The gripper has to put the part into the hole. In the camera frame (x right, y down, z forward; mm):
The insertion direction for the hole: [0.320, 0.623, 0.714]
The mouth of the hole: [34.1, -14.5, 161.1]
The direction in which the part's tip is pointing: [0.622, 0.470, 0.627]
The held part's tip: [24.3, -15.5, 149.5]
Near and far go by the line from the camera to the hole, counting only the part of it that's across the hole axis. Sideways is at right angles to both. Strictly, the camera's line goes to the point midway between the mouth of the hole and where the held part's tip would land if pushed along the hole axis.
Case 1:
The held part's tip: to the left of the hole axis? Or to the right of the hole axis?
Left

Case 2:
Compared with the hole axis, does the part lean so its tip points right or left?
Right

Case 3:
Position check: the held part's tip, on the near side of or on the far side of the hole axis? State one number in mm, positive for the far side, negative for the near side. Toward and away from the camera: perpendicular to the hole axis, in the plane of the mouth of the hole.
-6.5

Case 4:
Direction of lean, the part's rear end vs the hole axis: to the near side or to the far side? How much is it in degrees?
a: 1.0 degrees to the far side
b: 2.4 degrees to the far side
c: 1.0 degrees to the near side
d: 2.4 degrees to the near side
d
